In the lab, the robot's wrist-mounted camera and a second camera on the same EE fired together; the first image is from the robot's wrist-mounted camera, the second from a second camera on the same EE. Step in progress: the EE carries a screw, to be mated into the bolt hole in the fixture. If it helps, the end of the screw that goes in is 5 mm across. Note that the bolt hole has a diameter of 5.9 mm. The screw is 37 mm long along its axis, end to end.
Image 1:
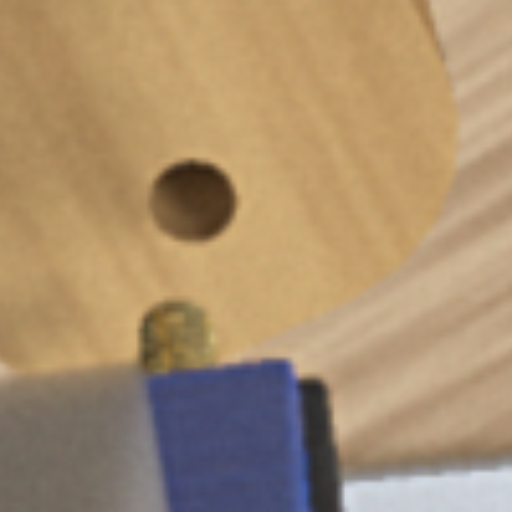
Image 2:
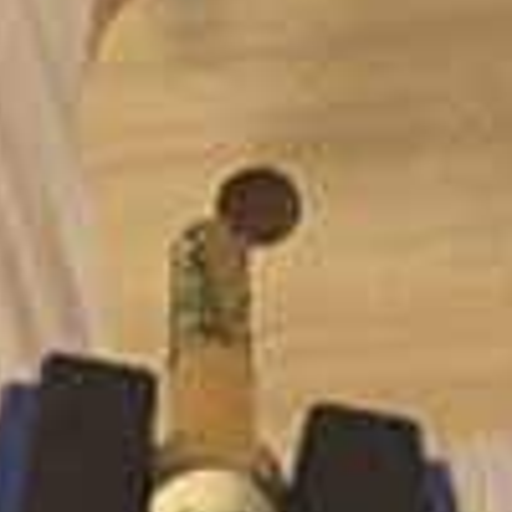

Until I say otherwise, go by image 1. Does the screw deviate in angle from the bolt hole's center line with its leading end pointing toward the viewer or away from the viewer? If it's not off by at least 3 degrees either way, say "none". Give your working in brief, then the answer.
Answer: Leading end at (177, 333)
10 mm back along its center line: (175, 398)
If it were straight, that would be at (175, 398)
The difference has a component of 0.0 px away from the viewer
At about 15.5 px/mm, that's 0.0 / 15.5 = 0.0 mm
Its rear end leans asin(0.0 / 10) = 0° that way
Final answer: none
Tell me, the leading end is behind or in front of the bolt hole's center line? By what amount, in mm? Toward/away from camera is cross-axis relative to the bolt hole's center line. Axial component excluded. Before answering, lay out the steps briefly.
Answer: Image 1: leading end at (177, 333), bolt hole at (193, 201)
Image 2: leading end at (210, 253), bolt hole at (258, 207)
Let g be the gap along the axis, d the offset away from image 1's camera, and s the offset to the right in image 1
s ≈ -0.9 mm
In image 1 it looks 8.2 mm out along the axis: 0.34 g + 0.94 d + 0.01 s = 8.2
In image 2 it looks 2.7 mm out along the axis: 0.36 g - 0.39 d + 0.85 s = 2.7
Solving: g = 13.7 mm, d = 3.8 mm
Final answer: behind, 3.8 mm
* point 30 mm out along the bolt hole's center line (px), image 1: (191, 382)
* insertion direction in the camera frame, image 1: [0.00, -0.39, 0.92]
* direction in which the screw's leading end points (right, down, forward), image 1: [0.00, -0.39, 0.92]
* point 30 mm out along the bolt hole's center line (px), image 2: (267, 396)
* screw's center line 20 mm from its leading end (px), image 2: (211, 387)
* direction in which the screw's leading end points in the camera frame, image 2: [0.00, -0.39, 0.92]
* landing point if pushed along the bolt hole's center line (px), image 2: (210, 176)
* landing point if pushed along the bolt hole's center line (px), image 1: (179, 255)
